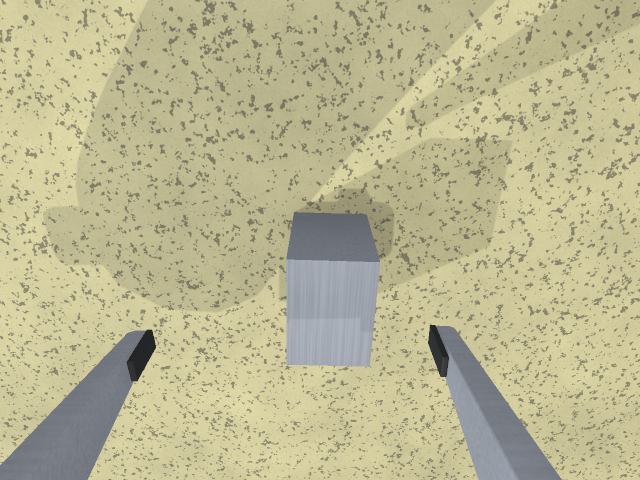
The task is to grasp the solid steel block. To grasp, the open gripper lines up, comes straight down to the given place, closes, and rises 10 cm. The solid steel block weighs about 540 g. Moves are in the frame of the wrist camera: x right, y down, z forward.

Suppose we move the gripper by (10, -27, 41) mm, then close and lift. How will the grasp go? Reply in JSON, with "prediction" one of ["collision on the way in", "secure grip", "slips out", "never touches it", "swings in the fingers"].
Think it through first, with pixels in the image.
Open fingertips: (221, 246) and (428, 242)
Their height above the table: 26 mm
Way in: clear.
The fingers overlap it by 21 mm from their tips.
Width at the pads: 31 mm
Once gripped, the pads press on it head-on.
Weight: about 540 g
Center of mass: (329, 284), 21 mm horizontally from the middle of where it's gripped
The pads can hold that.
Answer: {"prediction": "secure grip"}

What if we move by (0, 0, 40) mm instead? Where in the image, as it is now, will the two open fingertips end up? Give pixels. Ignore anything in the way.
(195, 313) and (401, 310)

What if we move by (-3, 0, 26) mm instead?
(174, 320) and (400, 317)
